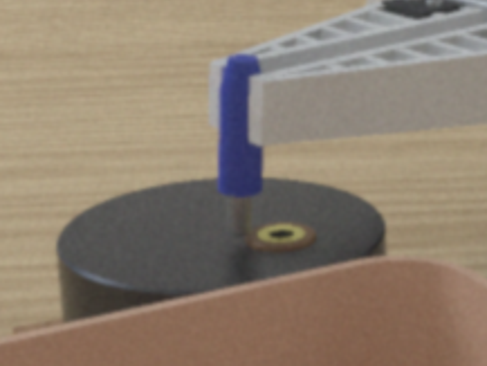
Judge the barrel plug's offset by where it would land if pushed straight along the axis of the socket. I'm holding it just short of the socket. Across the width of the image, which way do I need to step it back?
To the right.
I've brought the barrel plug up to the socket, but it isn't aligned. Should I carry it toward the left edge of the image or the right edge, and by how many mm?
The right edge, 9.8 mm
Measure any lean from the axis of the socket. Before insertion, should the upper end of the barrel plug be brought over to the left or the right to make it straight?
left
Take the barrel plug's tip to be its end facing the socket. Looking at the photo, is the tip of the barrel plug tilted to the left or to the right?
To the left.
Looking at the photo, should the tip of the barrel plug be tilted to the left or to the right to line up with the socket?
To the right.
